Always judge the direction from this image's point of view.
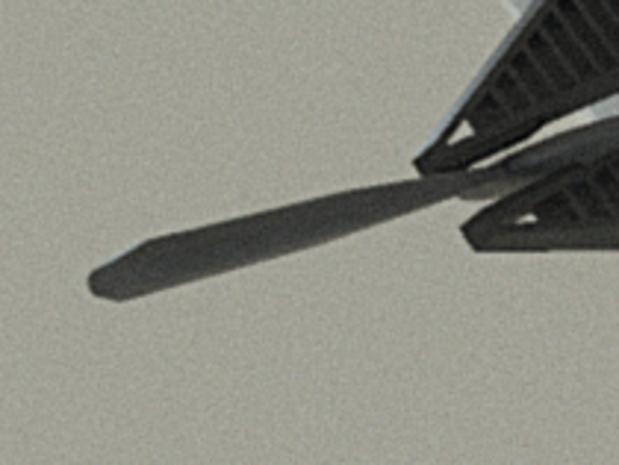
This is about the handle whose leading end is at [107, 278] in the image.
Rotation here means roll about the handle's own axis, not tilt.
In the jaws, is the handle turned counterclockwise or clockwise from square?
clockwise
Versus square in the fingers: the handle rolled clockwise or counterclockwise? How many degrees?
clockwise, 12 degrees
